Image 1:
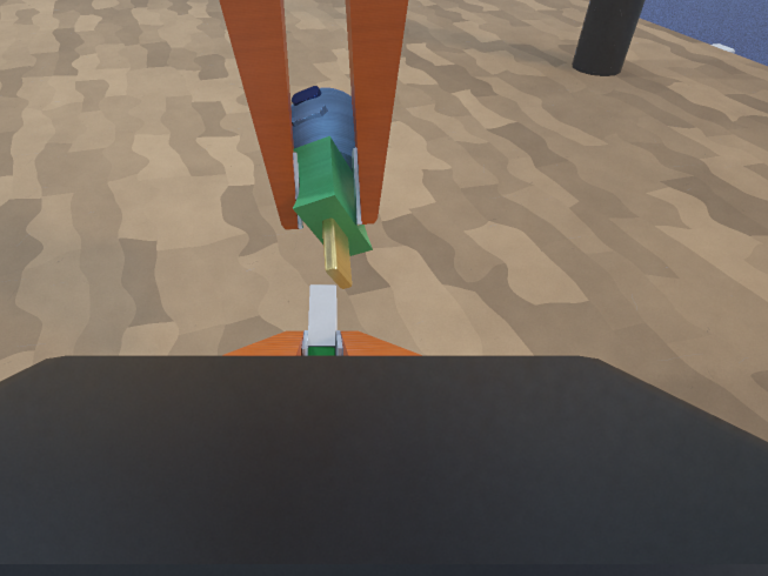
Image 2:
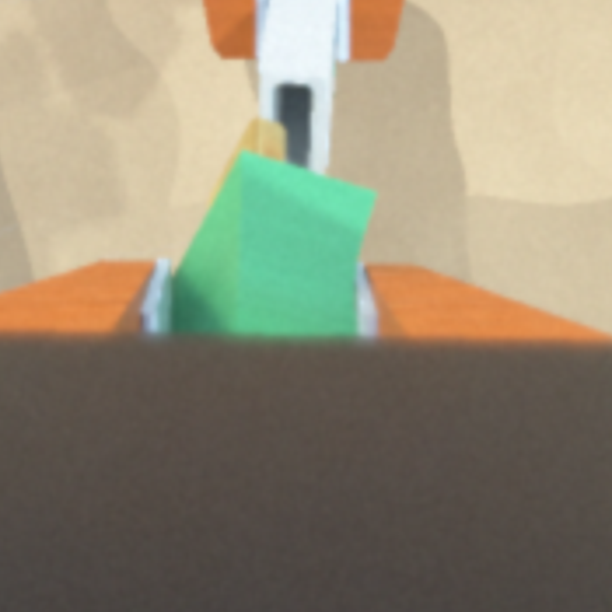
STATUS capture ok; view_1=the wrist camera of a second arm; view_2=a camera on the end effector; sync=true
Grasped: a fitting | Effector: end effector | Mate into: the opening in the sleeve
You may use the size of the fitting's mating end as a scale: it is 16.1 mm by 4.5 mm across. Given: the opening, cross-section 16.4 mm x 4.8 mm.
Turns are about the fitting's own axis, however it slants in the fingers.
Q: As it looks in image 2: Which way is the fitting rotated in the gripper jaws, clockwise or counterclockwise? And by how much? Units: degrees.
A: 22° clockwise
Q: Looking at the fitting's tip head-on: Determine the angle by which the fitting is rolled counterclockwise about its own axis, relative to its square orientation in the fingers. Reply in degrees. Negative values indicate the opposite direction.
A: +22
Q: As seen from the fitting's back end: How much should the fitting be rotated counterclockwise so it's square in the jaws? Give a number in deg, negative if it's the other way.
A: +22
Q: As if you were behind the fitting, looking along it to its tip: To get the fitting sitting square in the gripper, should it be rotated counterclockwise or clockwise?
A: counterclockwise
